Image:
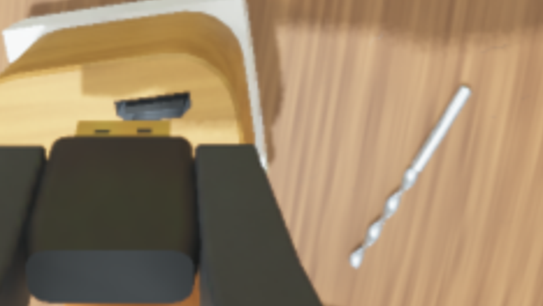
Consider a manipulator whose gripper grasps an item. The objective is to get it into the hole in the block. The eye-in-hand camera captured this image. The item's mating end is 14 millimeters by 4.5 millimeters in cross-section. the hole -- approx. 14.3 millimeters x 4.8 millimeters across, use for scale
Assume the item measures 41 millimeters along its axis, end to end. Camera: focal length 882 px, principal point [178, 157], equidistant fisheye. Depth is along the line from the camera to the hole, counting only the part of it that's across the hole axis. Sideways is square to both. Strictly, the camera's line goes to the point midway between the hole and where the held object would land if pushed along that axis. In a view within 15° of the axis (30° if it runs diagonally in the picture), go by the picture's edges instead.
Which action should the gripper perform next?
Tilt the item's tail end 7° to the left, pivoting on its tip. Roll it 9° anticlockwise, as seen from its tail end. Move the item 2.8 mm to the right and 4.9 mm further from the camera. Then slide it straight in.
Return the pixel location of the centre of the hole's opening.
[153, 108]
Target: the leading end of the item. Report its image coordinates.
[124, 133]
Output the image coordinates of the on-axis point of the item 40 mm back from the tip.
[109, 274]
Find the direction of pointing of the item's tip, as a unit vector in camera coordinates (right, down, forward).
[-0.01, -0.42, 0.91]
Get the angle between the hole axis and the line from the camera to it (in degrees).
19°
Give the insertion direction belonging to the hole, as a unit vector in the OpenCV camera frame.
[0.09, -0.36, 0.93]
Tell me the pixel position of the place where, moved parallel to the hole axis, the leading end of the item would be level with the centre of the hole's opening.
[149, 79]
